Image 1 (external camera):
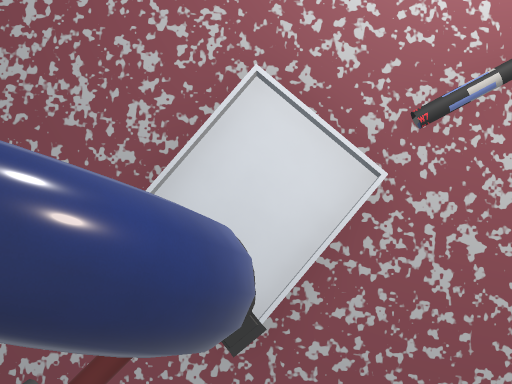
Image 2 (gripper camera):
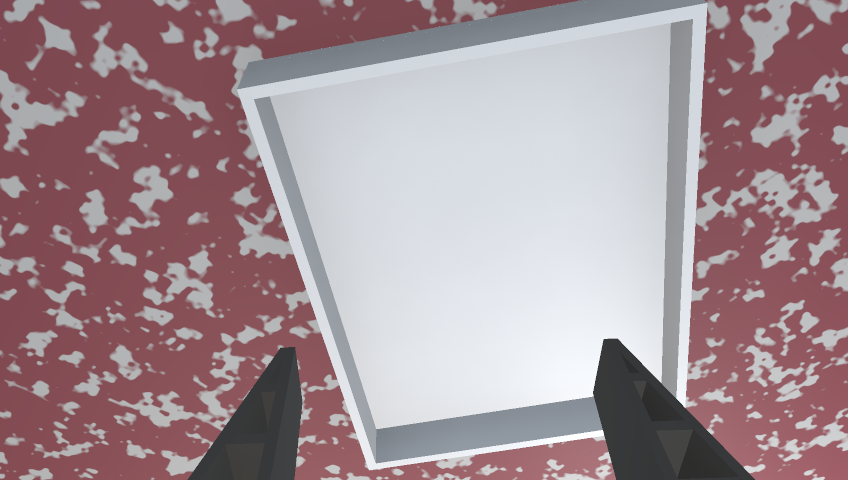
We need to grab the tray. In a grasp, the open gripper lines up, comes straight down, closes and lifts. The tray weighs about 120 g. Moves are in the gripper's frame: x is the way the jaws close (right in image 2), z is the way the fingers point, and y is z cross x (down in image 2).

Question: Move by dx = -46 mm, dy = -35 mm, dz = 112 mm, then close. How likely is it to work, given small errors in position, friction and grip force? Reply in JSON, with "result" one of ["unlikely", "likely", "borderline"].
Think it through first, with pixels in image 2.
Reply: Open fingertips: [173, 26] and [376, 24]
Their height above the table: 12 mm
Way in: a finger hits the tray at [388, 61].
Answer: {"result": "unlikely"}

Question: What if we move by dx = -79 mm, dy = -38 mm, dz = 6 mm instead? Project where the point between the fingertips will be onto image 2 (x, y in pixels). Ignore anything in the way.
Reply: [4, 205]
